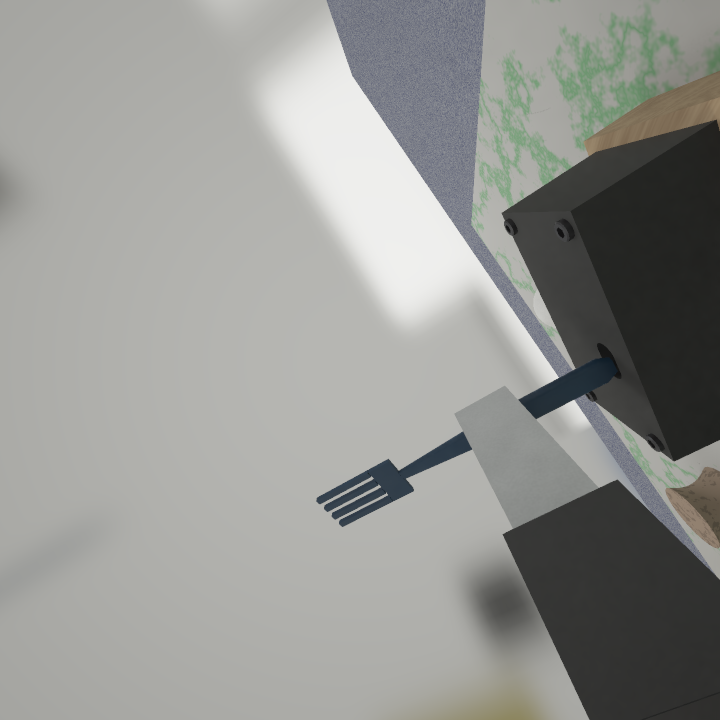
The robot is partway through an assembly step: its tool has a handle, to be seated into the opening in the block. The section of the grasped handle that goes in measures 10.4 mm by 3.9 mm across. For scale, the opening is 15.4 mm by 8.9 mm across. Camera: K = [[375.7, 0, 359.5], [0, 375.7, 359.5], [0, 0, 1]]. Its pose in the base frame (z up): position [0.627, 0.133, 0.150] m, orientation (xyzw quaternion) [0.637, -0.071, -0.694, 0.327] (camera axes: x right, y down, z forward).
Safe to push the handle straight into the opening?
Not yet. Swing the handle's rear end 6 deg nearer to the camera, pivoting on its leading end. Move the handle 2.2 mm further from the camera. Then slide it straight in.
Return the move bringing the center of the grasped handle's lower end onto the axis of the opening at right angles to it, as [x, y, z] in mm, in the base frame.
[-2.7, 0.0, 0.0]
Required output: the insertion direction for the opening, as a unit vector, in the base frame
[0.00, 0.00, -1.00]
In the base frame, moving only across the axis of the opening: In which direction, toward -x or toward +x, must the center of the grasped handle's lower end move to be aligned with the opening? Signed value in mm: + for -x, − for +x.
2.7
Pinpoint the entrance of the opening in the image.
(609, 361)
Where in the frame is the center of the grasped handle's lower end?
(613, 364)
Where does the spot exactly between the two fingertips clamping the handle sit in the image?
(492, 421)
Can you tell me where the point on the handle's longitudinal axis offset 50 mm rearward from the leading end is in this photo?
(482, 432)
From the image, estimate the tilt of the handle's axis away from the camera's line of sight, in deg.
78 deg
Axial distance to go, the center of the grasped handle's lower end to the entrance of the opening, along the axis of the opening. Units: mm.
0.4 mm
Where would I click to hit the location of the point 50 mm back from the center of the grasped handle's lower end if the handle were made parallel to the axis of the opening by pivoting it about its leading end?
(483, 434)
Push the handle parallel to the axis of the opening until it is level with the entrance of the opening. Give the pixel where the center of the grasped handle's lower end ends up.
(614, 363)
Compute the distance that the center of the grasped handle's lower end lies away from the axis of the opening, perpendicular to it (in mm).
2.7 mm
